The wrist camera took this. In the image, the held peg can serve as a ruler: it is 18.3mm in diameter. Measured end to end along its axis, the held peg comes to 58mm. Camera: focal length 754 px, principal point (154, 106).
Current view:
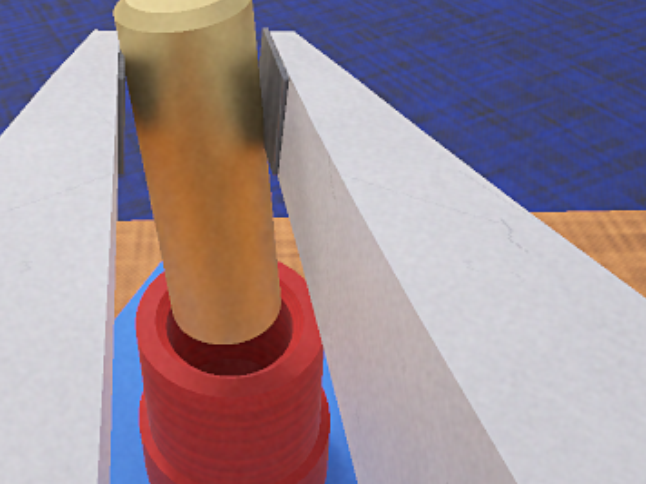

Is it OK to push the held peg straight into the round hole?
No. Swing the held peg's tail end 4.1° right, pivoting on its tip. Shift the held peg 7.4 mm away from the camera. Then slide it straight in.

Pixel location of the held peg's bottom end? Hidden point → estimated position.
(227, 309)

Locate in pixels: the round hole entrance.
(228, 316)

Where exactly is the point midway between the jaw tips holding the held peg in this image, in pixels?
(191, 71)

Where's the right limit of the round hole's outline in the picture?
(292, 315)

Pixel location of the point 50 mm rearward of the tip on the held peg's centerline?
(188, 46)

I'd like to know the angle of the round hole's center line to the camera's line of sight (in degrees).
41.8°

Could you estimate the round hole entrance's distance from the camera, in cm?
14.5 cm

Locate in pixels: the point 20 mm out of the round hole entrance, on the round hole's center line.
(225, 235)

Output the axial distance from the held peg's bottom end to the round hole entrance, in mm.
10.0 mm

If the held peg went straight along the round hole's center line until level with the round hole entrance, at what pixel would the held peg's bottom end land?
(229, 349)

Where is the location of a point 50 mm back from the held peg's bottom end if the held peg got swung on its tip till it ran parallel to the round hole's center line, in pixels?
(214, 48)
